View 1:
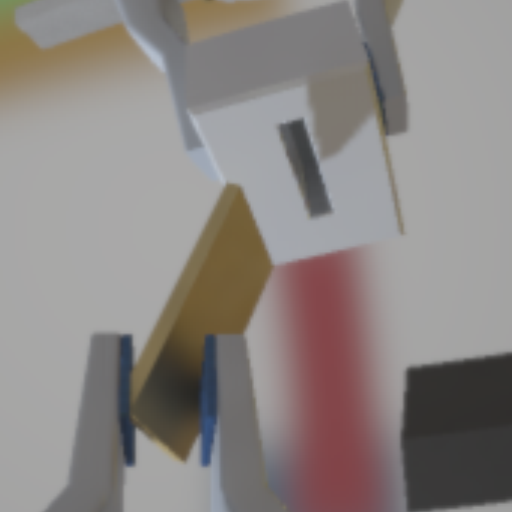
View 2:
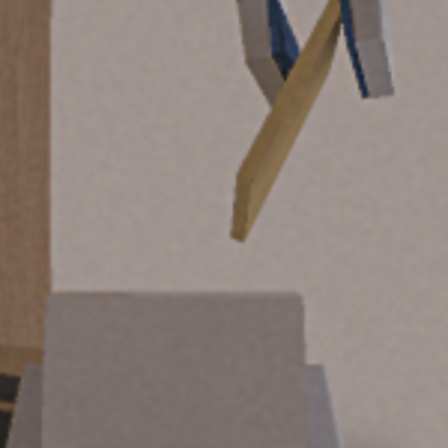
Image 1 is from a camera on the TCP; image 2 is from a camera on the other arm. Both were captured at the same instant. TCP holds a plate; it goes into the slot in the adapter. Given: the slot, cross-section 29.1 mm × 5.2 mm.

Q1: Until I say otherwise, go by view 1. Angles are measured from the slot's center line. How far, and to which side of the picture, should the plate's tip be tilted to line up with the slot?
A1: 27° to the left
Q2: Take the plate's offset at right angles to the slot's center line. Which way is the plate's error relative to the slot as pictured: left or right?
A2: Left
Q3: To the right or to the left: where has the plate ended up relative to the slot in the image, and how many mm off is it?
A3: To the left, 12.3 mm
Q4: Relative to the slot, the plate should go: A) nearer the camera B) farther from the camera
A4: B
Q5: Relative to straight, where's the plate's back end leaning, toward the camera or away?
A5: It's leaning away from the camera.
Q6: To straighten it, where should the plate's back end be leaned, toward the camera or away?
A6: It should be leaned toward the camera.
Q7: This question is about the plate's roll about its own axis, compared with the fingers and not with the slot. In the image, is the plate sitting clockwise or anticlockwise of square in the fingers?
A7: anticlockwise
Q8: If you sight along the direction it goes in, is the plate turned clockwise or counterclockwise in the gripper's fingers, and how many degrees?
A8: Counterclockwise, 21 degrees
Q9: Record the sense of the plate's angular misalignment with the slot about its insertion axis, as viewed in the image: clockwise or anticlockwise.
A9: clockwise
